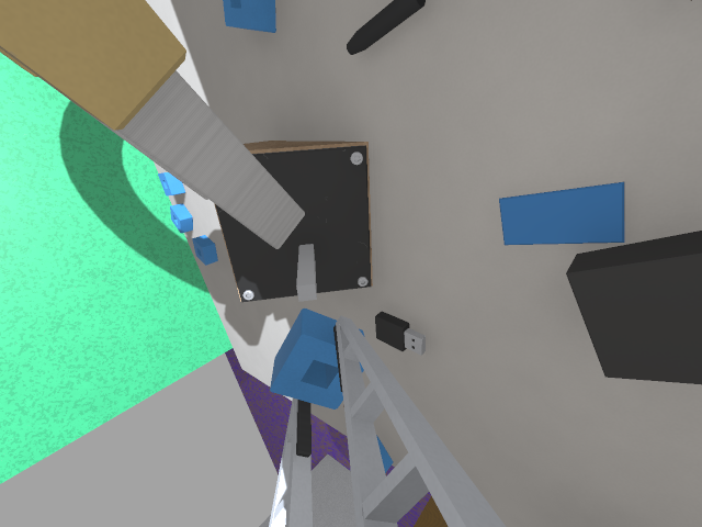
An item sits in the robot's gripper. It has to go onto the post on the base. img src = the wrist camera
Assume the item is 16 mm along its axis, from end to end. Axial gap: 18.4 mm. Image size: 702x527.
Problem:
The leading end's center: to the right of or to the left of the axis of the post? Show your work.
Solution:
Leading end at (319, 344), post at (306, 293)
Gap along the axis ≈ 18.4 mm
Pushed straight on, it lands at (317, 317)
Its miss has a component of 10.4 px to the right
Scale that way ≈ 2.28 px/mm
Offset = 10.4 / 2.28 = 4.6 mm
Answer: Right
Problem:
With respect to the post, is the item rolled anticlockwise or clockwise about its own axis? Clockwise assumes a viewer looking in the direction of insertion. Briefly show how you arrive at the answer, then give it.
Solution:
Across its leading end, its midline runs from (287, 333) to (348, 355)
Matched to the post, that would run from (285, 349) to (352, 340)
So it's rolled about 33° clockwise
Answer: Clockwise
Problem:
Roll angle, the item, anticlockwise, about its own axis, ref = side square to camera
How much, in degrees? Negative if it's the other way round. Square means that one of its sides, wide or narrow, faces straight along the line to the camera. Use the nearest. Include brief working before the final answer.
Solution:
Across its leading end, its midline runs from (287, 333) to (348, 355)
Square to the camera, that would run from (284, 347) to (352, 342)
So it's rolled about 29° clockwise
Answer: -29
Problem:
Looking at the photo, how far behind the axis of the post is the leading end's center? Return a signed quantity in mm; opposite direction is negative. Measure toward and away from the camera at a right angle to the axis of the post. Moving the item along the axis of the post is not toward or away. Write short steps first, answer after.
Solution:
Leading end at (319, 344), post at (306, 293)
Gap along the axis ≈ 18.4 mm
Pushed straight on, it lands at (317, 317)
Its miss has a component of 24.5 px away from the viewer
Scale that way ≈ 1.89 px/mm
Offset = 24.5 / 1.89 = 13.0 mm
Answer: 13.0
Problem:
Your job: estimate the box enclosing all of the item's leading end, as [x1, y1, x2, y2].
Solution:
[273, 306, 364, 378]
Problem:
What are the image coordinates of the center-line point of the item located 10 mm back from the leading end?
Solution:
(319, 362)
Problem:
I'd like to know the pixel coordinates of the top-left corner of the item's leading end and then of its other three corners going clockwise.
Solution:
(302, 306), (364, 330), (333, 378), (273, 359)
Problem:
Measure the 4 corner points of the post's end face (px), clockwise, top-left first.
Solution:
(296, 286), (314, 284), (316, 299), (298, 301)
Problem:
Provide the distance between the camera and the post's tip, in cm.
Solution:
12.9 cm
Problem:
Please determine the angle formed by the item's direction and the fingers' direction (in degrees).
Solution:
2 degrees
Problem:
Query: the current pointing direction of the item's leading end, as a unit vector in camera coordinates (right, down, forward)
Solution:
[-0.13, -0.41, 0.90]
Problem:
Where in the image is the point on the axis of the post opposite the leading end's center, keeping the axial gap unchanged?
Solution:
(306, 318)
